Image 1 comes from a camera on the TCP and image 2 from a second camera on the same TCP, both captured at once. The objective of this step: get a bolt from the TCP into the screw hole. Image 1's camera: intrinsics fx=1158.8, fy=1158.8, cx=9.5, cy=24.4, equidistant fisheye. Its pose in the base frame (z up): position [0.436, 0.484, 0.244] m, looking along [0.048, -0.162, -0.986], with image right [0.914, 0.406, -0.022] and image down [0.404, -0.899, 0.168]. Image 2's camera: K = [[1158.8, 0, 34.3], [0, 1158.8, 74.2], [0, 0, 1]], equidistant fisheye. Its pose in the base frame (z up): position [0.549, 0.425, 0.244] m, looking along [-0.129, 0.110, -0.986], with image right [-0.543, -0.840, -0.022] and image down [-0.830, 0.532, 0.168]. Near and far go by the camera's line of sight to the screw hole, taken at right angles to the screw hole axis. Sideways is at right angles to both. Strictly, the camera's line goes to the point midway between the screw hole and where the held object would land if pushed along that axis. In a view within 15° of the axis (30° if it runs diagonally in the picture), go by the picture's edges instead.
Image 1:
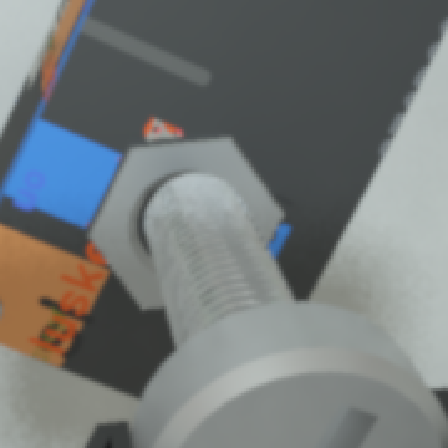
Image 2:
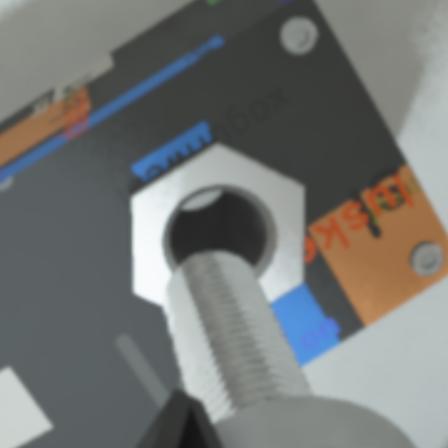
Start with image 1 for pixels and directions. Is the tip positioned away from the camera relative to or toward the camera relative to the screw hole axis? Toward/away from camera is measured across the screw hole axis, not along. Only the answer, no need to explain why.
Toward
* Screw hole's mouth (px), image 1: (187, 226)
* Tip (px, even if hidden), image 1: (194, 218)
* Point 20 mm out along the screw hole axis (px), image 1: (203, 270)
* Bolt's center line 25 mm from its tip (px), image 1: (218, 279)
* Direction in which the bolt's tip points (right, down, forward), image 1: [0.02, -0.17, 0.99]
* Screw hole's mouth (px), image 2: (219, 241)
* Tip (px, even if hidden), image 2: (211, 296)
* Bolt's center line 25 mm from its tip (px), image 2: (234, 361)
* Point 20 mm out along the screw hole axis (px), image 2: (237, 282)
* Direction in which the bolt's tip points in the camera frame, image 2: [0.02, -0.17, 0.99]
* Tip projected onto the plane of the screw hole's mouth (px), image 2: (202, 270)
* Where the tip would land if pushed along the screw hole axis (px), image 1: (185, 194)
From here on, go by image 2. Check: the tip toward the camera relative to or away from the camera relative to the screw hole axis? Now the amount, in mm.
Away, 4 mm
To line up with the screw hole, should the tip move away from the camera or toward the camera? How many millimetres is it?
Toward, 4 mm
